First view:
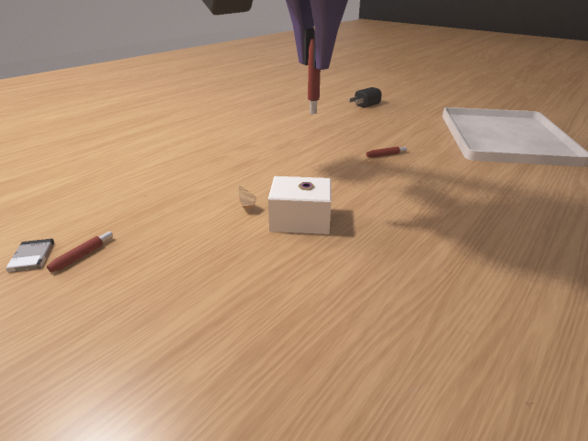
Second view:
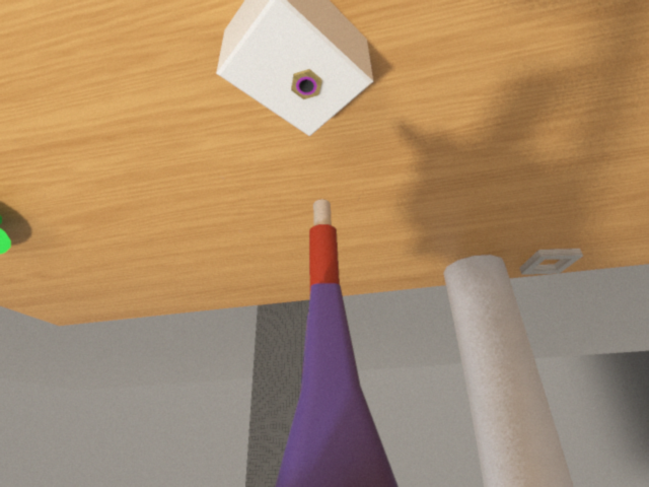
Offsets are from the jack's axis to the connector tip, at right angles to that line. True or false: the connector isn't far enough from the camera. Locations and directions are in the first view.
False
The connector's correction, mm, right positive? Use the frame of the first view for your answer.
-3.8 mm
